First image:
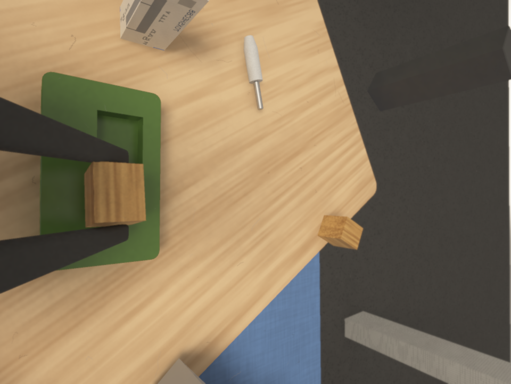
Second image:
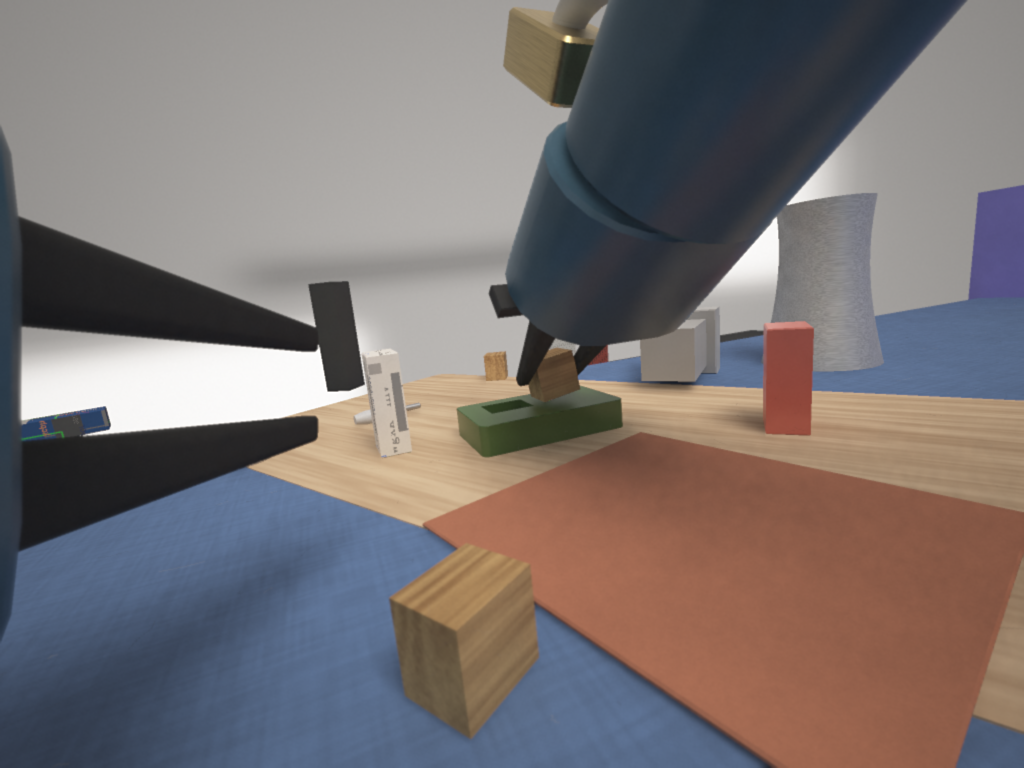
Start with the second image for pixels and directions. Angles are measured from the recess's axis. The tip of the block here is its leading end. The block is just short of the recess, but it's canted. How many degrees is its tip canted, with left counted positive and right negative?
-8°

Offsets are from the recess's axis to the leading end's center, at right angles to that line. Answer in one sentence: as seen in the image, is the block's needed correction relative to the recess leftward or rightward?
Its needed correction is leftward.

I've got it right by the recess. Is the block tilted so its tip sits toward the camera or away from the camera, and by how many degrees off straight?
Tip away from the camera, 3°

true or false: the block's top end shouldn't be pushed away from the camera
false

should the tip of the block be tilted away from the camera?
no

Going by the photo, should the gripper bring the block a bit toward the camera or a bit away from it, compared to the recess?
A bit toward the camera, 5.2 mm.
